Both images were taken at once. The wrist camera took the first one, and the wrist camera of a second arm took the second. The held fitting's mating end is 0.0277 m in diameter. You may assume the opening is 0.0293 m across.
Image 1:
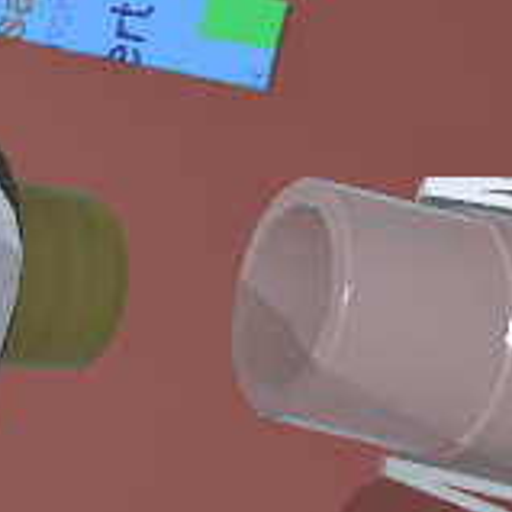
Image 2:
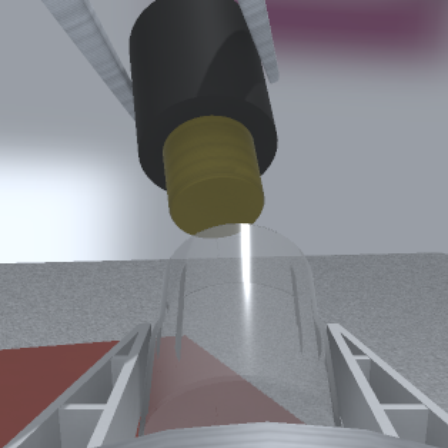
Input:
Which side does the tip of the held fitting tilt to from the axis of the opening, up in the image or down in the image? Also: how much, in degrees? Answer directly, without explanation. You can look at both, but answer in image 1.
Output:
5.7° up

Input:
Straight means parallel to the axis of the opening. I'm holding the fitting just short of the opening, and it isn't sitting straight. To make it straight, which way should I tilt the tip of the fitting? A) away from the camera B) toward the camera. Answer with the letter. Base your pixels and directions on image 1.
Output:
B

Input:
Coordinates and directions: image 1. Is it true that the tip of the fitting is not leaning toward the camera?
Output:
Yes

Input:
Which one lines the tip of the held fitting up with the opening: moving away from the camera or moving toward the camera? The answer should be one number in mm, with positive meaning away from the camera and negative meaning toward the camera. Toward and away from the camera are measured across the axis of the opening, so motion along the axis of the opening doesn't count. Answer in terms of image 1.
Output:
1.9

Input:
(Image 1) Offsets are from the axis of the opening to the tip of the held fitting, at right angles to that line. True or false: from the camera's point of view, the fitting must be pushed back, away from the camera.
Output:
True
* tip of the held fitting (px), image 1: (76, 280)
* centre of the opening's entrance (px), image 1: (284, 295)
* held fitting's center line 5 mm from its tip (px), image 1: (48, 277)
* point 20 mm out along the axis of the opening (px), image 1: (161, 265)
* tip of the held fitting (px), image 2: (217, 209)
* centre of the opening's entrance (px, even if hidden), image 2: (237, 286)
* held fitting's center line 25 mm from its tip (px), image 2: (207, 145)
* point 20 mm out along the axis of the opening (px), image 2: (237, 240)
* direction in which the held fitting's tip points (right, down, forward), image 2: [0.13, 0.87, -0.48]
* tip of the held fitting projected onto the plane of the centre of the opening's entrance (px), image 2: (216, 281)
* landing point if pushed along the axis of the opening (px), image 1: (283, 330)
